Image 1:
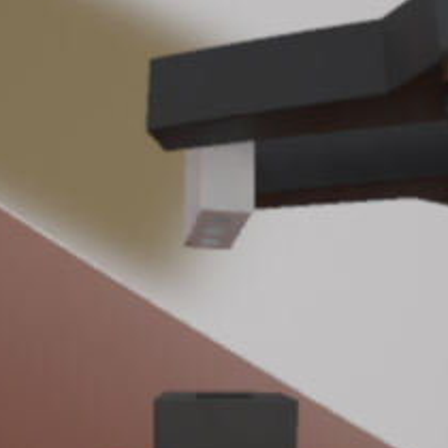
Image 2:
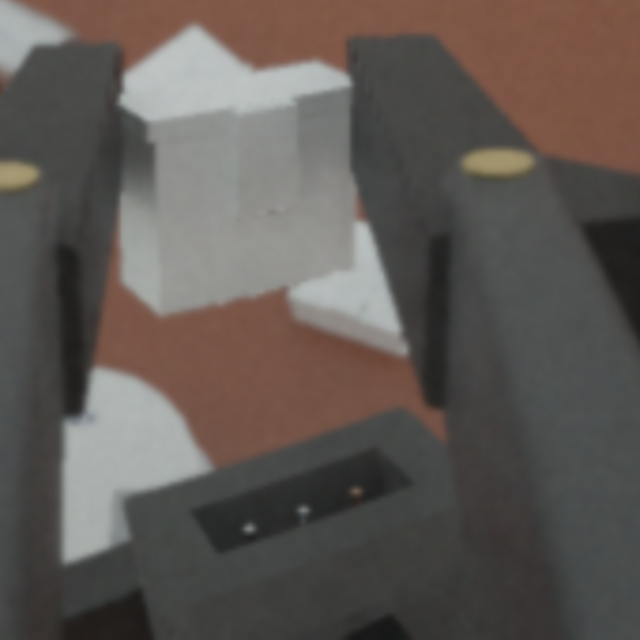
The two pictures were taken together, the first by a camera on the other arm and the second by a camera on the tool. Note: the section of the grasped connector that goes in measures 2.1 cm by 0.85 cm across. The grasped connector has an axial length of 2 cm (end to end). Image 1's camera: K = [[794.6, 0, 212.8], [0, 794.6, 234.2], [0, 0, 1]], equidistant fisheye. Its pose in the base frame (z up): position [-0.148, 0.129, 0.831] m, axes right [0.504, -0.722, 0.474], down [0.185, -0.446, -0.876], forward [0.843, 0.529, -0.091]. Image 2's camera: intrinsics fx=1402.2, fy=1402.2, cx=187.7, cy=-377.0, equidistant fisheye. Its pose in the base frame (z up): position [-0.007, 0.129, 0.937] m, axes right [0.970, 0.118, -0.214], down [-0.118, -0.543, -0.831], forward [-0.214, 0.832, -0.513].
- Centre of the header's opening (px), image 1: [224, 395]
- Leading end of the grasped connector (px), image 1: [216, 231]
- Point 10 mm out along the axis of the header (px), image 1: [224, 335]
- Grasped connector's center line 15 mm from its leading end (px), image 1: [217, 149]
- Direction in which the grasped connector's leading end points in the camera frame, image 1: [-0.01, 0.95, -0.31]
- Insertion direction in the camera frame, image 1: [-0.01, 0.99, -0.16]
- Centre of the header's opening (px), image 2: [301, 499]
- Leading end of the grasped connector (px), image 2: [240, 279]
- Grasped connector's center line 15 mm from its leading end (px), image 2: [238, 136]
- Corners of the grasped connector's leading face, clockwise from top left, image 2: [122, 284], [310, 243], [355, 270], [160, 317]
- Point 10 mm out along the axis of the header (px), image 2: [288, 423]
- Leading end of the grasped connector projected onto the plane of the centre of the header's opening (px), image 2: [280, 497]
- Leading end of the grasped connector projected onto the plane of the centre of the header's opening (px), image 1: [214, 396]

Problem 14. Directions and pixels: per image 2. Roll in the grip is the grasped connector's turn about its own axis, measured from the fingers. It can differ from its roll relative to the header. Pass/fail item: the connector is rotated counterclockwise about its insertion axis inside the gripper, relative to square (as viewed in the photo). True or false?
True

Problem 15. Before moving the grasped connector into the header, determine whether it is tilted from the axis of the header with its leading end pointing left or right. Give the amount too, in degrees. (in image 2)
Left, 8°

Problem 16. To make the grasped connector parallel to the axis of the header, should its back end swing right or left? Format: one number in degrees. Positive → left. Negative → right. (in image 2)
8

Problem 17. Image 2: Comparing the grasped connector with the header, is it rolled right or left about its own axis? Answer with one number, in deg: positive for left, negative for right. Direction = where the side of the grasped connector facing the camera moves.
-8

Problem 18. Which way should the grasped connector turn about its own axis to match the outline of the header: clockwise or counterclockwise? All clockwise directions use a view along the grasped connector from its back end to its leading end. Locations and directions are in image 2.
Clockwise

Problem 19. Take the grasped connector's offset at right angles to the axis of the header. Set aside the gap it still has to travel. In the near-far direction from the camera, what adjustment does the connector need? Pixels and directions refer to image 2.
Move it nearer the camera.

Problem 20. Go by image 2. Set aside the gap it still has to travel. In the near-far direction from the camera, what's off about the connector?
It's too far from the camera.
